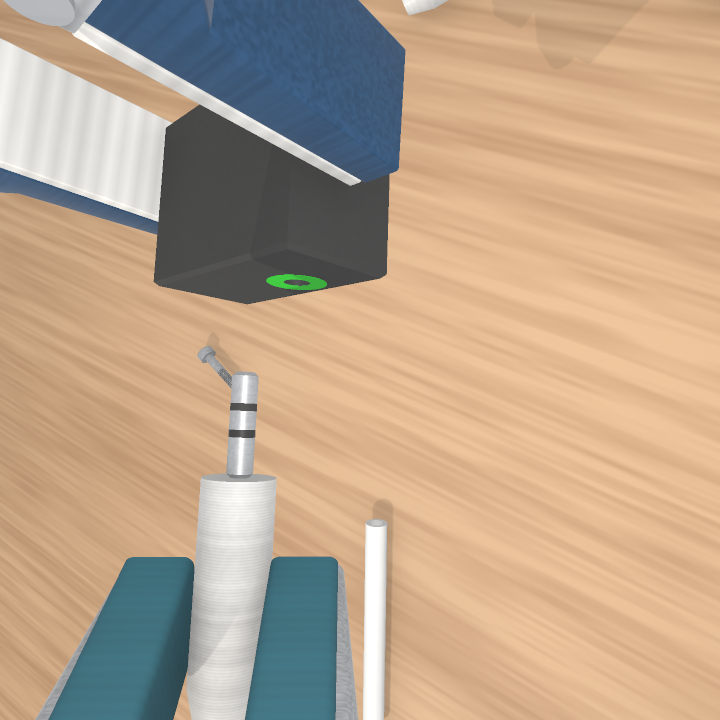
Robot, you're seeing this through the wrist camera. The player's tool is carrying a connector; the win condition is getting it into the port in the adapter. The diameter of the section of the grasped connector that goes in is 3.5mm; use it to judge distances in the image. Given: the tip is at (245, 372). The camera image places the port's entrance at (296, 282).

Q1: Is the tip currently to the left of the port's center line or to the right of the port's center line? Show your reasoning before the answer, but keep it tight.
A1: Tip at (245, 372), port at (296, 282)
Gap along the axis ≈ 12.8 mm
Pushed straight in, it lands at (251, 280)
Its miss has a component of 45.8 px to the left
Scale that way ≈ 7.31 px/mm
Offset = 45.8 / 7.31 = 6.3 mm
Answer: left
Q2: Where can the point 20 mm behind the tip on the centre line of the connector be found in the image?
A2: (236, 523)
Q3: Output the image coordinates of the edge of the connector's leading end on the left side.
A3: (236, 371)
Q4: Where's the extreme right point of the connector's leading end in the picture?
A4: (254, 372)
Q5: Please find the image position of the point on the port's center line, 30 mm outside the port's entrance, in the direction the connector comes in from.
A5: (286, 503)
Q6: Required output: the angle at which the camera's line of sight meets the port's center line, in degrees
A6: 76
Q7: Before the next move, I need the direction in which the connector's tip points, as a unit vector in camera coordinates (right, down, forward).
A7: [0.04, -0.99, 0.11]
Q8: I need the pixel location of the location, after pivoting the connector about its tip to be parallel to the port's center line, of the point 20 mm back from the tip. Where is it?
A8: (236, 523)
